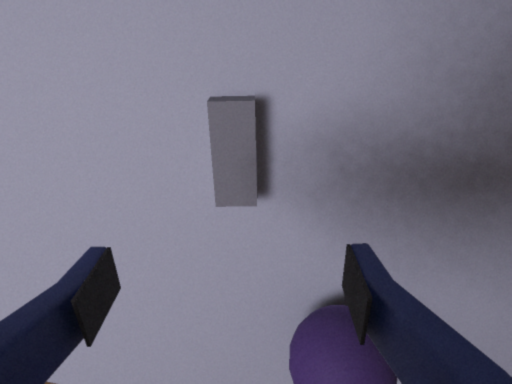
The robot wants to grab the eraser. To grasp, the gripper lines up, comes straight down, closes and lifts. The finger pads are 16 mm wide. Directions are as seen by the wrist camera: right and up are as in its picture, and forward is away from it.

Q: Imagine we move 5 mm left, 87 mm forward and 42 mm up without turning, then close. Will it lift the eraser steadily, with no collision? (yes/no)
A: yes

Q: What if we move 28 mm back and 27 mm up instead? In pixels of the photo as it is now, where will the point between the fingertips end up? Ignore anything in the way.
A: (219, 173)

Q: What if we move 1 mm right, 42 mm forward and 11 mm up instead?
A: (239, 219)

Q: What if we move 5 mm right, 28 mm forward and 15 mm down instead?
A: (248, 290)

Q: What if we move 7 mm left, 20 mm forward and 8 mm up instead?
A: (213, 231)

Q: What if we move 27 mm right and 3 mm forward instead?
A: (315, 264)

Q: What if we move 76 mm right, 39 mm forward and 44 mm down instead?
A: (419, 351)

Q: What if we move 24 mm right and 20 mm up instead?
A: (309, 201)

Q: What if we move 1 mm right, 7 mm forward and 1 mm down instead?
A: (233, 264)
